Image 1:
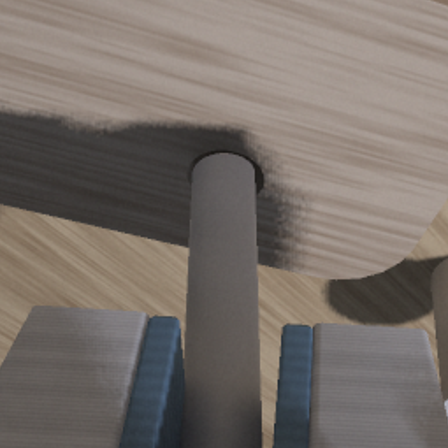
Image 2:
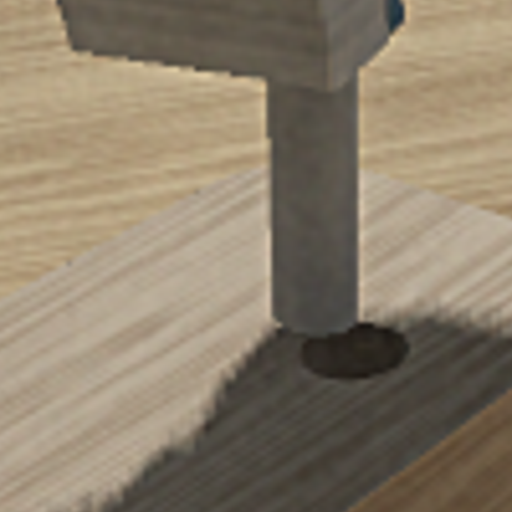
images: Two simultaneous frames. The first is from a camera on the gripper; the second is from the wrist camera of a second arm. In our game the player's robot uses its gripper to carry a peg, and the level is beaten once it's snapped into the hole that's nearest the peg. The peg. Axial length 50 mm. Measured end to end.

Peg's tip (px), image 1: (223, 169)
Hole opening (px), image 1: (225, 178)
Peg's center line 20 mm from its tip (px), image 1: (222, 327)
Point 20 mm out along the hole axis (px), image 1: (200, 324)
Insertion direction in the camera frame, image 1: [0.01, -0.66, 0.75]
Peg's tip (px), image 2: (315, 324)
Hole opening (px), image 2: (354, 351)
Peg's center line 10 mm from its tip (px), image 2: (313, 208)
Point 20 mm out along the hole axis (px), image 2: (328, 120)
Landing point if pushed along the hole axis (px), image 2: (317, 344)
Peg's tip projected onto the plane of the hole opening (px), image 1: (225, 157)

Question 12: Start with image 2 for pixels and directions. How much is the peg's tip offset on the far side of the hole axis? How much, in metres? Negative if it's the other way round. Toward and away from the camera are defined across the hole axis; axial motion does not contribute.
+0.0017

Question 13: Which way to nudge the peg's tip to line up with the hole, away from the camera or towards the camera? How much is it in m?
Towards, 0.0017 m

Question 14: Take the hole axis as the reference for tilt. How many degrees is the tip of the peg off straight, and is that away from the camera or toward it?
4°, toward the camera

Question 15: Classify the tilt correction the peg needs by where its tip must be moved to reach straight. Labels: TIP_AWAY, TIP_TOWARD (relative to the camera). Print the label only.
TIP_AWAY

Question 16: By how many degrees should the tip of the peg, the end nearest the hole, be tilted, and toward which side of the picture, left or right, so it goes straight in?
6° to the right

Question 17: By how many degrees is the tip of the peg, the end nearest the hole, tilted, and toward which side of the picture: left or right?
6° to the left

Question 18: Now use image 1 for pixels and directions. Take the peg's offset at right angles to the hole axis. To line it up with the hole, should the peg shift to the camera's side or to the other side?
the other side

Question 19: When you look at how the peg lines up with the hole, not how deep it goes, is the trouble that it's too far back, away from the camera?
No
